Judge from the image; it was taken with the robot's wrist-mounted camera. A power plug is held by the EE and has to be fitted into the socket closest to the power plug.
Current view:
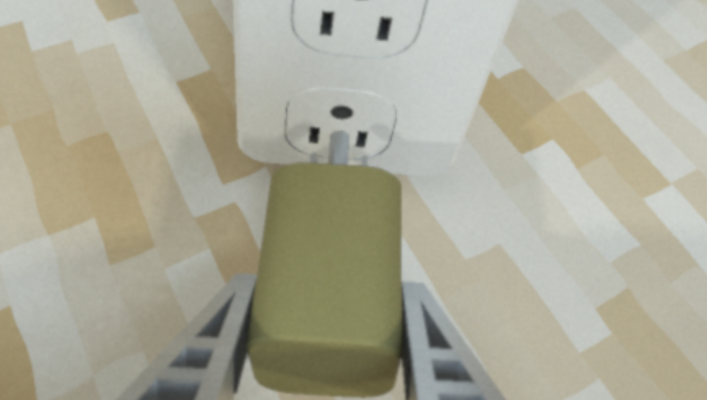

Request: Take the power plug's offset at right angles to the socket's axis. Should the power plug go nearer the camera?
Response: No
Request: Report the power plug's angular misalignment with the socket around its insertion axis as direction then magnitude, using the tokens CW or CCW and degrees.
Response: CCW 5
